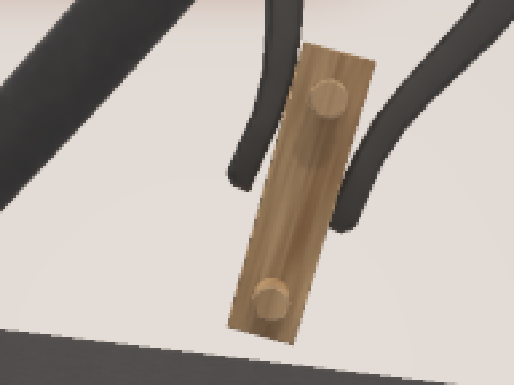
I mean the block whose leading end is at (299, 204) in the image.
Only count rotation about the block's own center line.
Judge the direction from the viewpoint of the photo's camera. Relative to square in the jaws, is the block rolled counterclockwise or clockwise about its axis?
counterclockwise
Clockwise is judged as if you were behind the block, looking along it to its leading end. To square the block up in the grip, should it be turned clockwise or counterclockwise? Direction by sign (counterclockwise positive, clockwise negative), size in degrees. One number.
8
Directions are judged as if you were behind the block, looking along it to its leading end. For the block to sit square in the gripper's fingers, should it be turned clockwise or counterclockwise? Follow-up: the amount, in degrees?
8° counterclockwise
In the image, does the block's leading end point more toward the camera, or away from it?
toward
